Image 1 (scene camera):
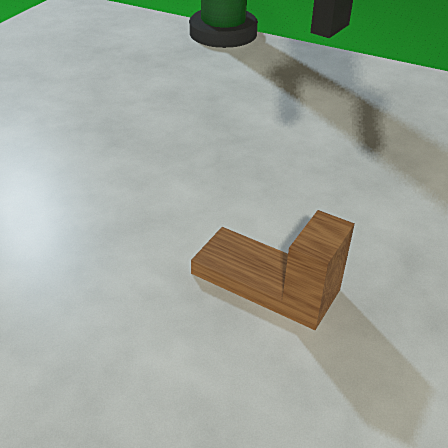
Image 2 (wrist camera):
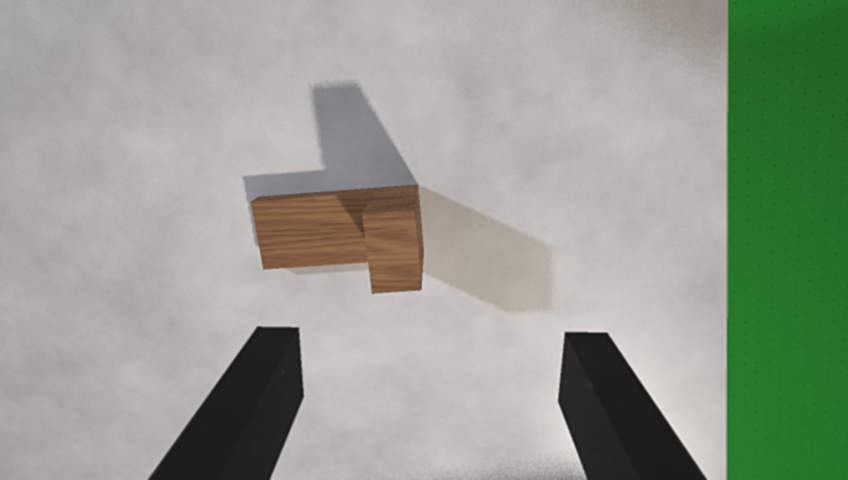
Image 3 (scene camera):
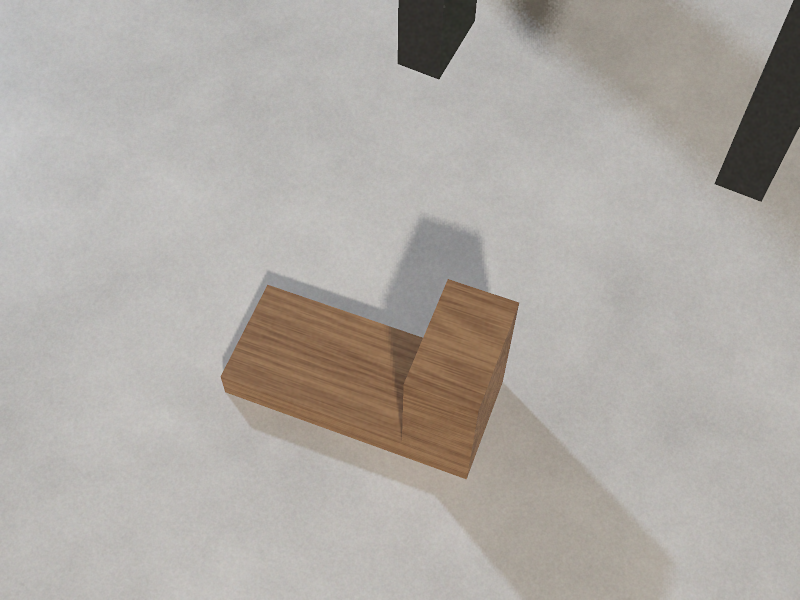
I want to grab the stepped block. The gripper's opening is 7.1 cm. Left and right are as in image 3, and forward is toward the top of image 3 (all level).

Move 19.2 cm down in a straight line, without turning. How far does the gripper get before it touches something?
About 12.8 cm
